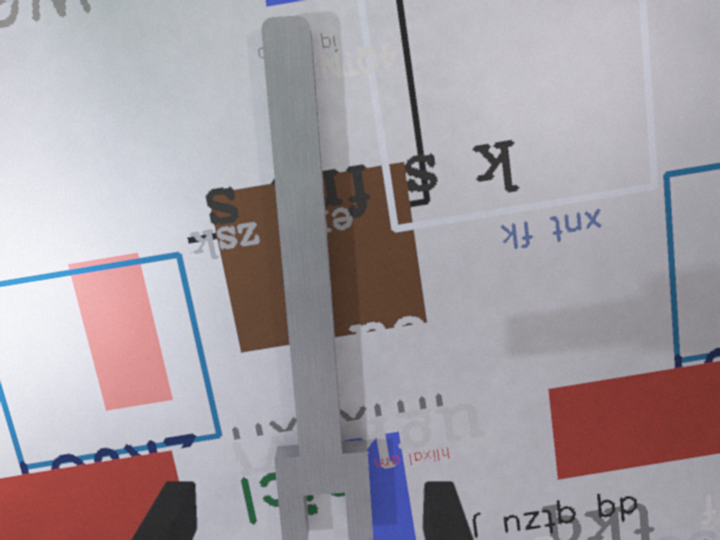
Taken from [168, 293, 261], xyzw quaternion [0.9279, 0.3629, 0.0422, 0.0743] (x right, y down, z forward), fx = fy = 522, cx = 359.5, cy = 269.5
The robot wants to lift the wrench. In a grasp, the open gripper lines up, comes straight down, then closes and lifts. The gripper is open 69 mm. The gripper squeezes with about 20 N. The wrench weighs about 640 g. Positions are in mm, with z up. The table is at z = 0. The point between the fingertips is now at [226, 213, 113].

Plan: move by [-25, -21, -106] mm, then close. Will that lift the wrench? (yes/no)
no

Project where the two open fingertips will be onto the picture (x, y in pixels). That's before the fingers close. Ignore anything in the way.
[191, 373] and [328, 374]
